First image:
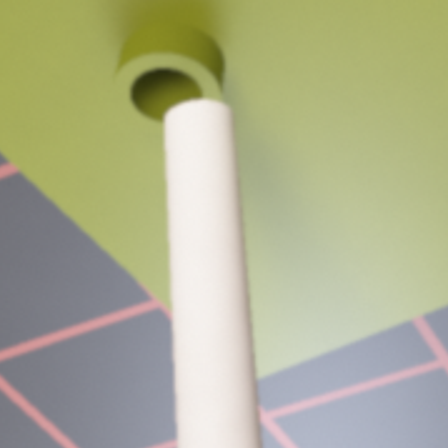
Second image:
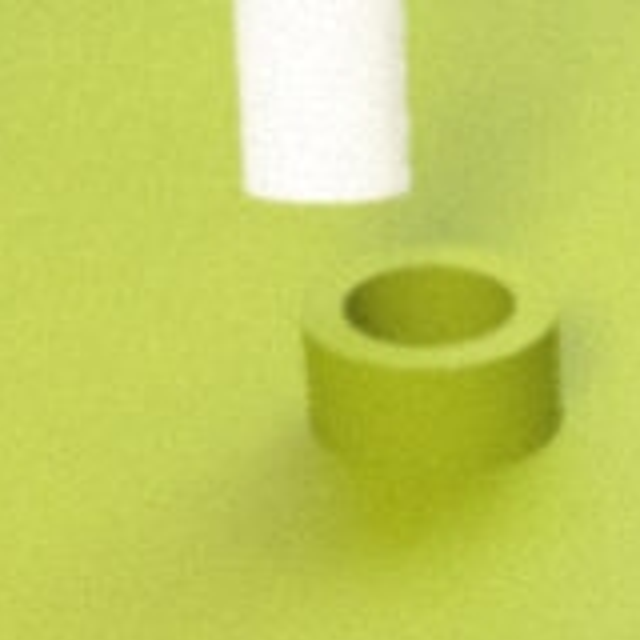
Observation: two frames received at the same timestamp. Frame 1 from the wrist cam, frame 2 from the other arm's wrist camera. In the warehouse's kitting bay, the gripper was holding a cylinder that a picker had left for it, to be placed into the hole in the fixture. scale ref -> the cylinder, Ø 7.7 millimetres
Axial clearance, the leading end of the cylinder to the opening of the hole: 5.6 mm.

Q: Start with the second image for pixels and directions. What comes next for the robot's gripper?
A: Tilt the cylinder's back end 2 deg left and 18 deg closer to the camera, pivoting on its tip. Move the cylinder 4.5 mm right and 1.2 mm closer to the camera. Then push it straight in.
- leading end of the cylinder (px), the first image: x=199, y=119
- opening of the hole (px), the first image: x=166, y=95
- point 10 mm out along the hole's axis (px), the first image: x=155, y=155
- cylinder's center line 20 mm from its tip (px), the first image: x=210, y=287
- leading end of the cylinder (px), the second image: x=326, y=188
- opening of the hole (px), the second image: x=429, y=305
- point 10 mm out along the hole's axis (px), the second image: x=416, y=107
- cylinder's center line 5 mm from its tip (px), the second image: x=321, y=78
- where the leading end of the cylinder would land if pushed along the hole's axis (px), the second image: x=336, y=297
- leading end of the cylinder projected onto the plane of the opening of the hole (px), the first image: x=204, y=87
